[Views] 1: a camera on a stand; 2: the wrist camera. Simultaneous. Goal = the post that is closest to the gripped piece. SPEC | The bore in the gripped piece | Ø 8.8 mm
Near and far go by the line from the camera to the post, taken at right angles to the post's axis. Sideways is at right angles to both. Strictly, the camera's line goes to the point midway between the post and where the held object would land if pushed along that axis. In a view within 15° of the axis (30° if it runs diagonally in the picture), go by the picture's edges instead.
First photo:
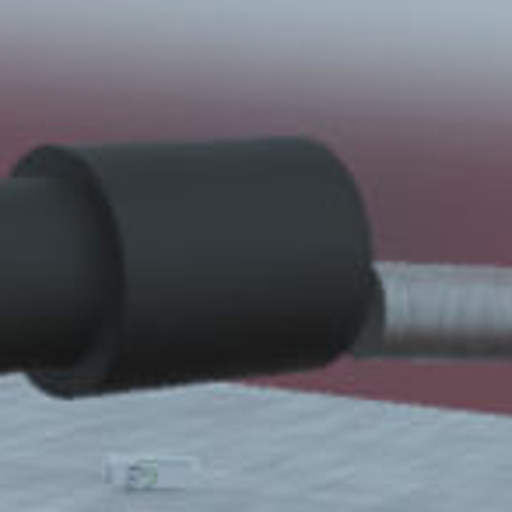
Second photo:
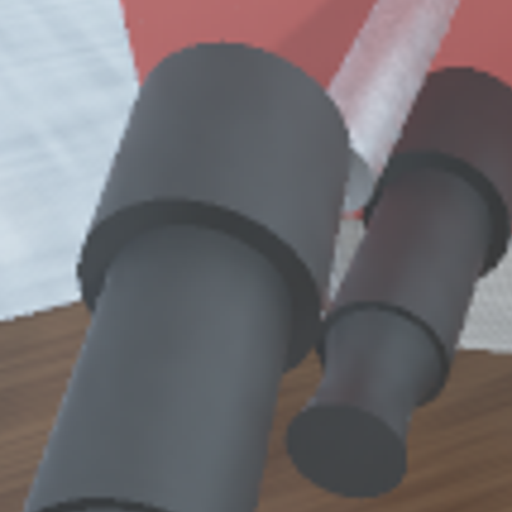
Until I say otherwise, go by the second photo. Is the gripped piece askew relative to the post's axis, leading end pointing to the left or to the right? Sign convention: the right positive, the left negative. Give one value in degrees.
-8.6

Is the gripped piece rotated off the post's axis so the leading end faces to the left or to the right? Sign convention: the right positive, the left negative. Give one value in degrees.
-8.6
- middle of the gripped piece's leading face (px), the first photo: [301, 253]
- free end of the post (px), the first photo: [360, 311]
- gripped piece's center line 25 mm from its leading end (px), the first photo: [42, 273]
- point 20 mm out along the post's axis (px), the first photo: [139, 305]
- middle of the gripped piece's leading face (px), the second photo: [245, 138]
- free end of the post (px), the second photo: [331, 176]
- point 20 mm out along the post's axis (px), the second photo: [275, 289]
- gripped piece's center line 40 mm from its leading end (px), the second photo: [166, 430]
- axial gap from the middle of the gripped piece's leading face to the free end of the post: 2 mm
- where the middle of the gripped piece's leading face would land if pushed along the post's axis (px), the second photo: [250, 130]
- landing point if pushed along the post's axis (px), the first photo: [318, 253]

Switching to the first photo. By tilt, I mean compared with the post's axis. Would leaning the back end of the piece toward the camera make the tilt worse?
Yes

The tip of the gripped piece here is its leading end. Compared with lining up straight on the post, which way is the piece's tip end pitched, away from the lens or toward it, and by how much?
Away from the lens, 6.6°

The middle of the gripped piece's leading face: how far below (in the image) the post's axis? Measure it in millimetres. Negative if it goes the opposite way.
-5

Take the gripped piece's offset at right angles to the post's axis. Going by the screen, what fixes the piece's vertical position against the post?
Bring it lower
